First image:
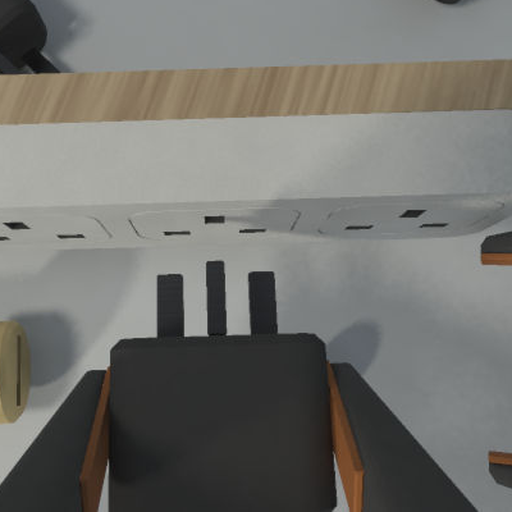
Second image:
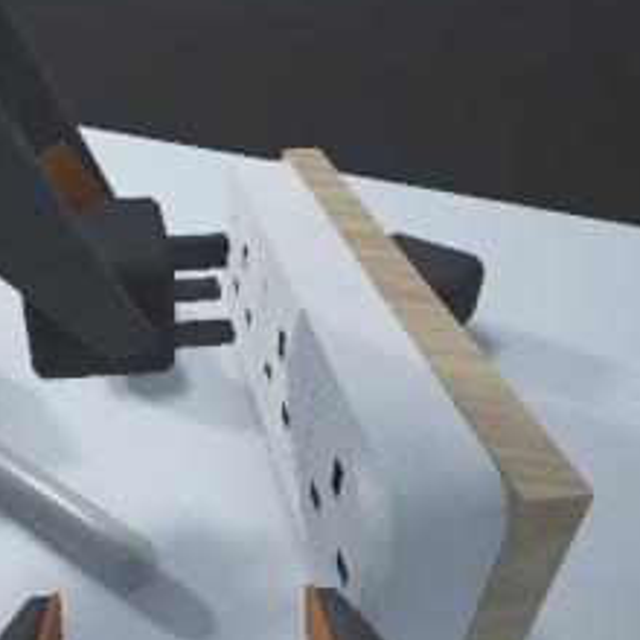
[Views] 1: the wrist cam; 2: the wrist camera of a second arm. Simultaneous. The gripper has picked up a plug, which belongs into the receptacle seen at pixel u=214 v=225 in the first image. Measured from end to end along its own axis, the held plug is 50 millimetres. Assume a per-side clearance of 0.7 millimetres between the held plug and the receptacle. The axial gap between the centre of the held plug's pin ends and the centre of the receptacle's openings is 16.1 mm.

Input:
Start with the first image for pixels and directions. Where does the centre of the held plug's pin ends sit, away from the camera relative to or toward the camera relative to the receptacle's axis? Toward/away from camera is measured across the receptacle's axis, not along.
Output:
toward
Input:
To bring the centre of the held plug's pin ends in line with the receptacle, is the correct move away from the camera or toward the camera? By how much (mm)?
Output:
away, 30 mm
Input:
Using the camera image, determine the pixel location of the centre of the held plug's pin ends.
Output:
(215, 268)
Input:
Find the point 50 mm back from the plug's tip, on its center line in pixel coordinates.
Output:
(222, 508)
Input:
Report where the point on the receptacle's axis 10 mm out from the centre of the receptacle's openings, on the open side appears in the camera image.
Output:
(215, 261)
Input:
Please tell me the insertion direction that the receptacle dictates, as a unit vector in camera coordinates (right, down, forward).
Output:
[-0.03, -0.96, 0.28]
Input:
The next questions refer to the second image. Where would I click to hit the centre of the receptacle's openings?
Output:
(279, 366)
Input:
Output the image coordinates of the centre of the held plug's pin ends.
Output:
(227, 277)
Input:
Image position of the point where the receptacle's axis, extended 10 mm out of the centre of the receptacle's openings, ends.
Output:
(244, 369)
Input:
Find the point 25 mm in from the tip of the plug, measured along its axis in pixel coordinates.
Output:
(130, 283)
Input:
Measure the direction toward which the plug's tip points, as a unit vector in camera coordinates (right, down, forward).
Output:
[0.99, -0.07, 0.09]
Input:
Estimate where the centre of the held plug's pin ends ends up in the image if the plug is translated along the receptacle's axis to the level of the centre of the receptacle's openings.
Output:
(287, 273)
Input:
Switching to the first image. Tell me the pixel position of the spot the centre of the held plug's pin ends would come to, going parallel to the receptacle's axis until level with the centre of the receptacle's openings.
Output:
(213, 199)
